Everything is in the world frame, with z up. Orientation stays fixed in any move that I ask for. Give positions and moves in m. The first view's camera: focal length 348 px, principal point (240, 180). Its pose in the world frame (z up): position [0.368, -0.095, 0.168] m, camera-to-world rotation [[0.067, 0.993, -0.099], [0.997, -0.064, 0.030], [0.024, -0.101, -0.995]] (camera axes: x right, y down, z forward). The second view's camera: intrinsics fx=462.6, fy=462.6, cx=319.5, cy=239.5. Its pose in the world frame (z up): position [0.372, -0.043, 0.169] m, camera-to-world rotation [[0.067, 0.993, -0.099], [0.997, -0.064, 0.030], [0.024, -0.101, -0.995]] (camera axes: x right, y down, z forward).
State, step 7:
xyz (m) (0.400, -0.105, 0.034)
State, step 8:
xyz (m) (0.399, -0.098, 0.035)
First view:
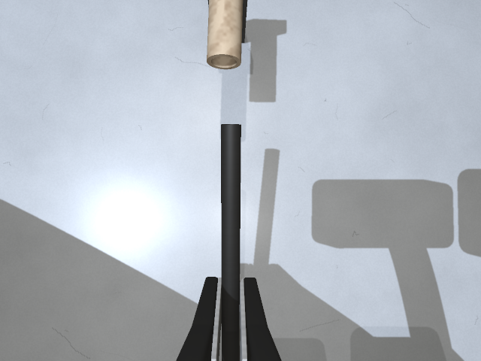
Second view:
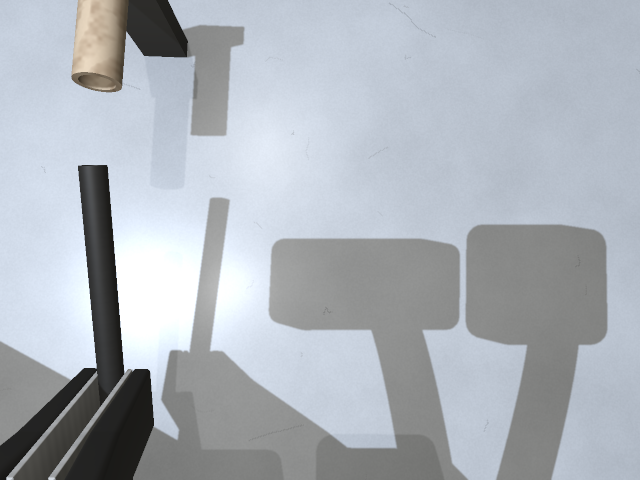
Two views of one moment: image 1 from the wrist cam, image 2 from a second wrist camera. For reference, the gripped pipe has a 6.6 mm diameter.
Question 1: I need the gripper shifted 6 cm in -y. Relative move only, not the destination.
(0.000, -0.060, 0.000)

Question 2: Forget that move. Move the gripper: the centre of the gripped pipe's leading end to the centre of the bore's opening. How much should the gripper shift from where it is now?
(-0.024, -0.001, -0.006)
